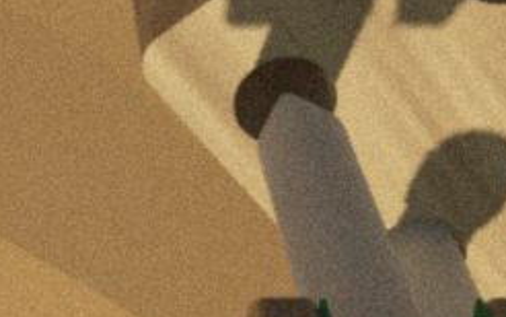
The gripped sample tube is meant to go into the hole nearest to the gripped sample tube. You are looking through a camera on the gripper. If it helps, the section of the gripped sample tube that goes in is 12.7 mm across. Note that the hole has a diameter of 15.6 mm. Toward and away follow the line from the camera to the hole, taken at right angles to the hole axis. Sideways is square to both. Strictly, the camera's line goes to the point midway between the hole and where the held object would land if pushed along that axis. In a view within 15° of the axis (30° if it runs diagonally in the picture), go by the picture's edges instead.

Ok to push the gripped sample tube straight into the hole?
Yes. It's lined up and straight, so slide it straight in.
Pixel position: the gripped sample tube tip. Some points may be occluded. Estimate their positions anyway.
(287, 102)
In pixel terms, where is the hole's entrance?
(285, 101)
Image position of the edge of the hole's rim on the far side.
(299, 142)
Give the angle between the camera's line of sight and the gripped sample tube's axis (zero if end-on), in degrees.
33
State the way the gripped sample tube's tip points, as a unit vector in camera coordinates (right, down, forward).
[0.00, -0.47, 0.88]
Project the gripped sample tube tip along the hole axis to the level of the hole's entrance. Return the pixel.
(285, 96)
